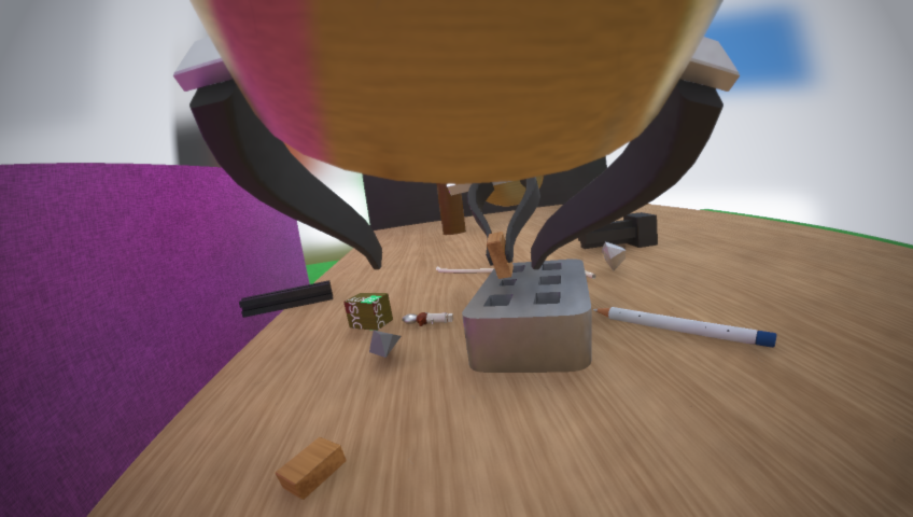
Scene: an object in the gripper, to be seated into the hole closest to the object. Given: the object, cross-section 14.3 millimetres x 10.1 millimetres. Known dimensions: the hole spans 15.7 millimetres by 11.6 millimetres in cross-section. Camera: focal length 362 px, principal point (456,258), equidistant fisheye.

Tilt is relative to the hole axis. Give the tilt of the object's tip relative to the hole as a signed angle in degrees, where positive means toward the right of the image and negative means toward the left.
+10.3°

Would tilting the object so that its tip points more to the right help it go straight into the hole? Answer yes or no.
no

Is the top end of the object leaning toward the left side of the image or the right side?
Left side

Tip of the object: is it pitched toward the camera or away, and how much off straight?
Away, 17.7°
